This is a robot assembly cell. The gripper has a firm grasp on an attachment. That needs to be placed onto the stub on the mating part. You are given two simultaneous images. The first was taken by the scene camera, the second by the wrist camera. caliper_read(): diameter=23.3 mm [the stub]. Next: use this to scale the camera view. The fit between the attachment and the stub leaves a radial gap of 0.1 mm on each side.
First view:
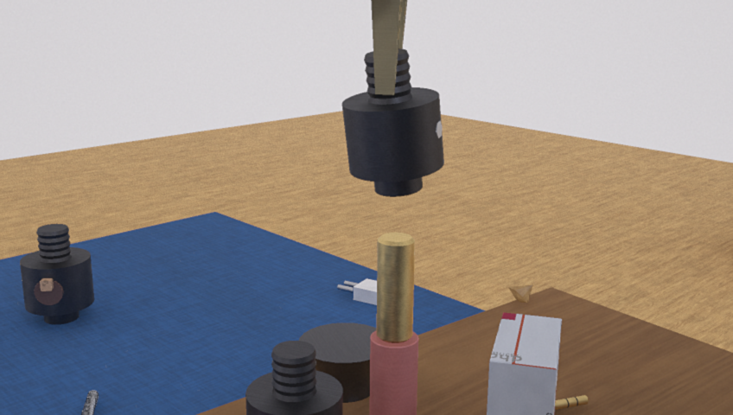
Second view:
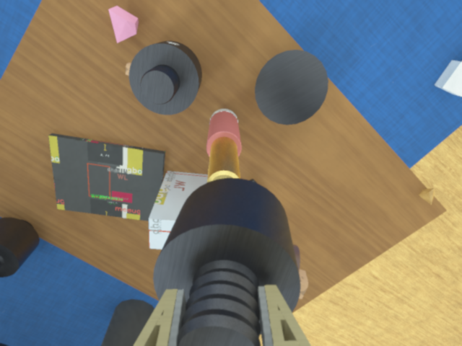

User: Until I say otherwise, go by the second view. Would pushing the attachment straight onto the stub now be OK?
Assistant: No. Swing the attachment's tail end 5 degrees to the right and 6 degrees away from the viewer, pivoting on its leading end. Move the attachment 6.1 mm to the left. Then guide it straight on.
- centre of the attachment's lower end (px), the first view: (398, 188)
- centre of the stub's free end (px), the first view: (396, 237)
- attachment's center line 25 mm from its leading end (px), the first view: (395, 149)
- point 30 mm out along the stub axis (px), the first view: (397, 190)
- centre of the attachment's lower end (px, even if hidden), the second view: (234, 213)
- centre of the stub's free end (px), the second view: (224, 187)
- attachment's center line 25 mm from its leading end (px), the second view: (231, 239)
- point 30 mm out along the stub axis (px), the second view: (224, 214)
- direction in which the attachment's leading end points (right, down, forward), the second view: [0.07, -0.38, 0.92]
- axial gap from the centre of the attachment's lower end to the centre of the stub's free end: 29.4 mm
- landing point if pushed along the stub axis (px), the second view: (233, 187)
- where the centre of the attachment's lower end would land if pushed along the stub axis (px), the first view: (397, 234)
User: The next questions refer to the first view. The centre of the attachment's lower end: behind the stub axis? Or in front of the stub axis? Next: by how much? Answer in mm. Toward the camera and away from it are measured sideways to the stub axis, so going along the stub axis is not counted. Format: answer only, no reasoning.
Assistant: behind, 6.1 mm
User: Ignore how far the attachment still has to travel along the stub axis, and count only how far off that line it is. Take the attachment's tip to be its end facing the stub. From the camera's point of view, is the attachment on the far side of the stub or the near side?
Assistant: The far side
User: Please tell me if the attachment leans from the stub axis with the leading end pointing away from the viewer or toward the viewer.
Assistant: away
